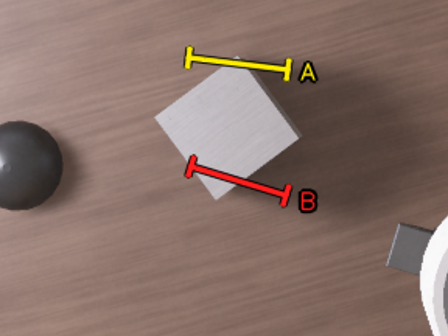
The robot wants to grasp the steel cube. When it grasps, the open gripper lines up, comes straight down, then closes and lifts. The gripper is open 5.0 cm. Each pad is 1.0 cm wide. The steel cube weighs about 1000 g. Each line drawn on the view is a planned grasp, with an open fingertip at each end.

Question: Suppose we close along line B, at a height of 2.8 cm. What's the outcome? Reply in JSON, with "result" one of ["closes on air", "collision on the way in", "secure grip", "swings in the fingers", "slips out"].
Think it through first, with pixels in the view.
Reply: Open fingertips: (191, 166) and (285, 195)
Way in: a finger hits the steel cube at (186, 161).
Answer: {"result": "collision on the way in"}
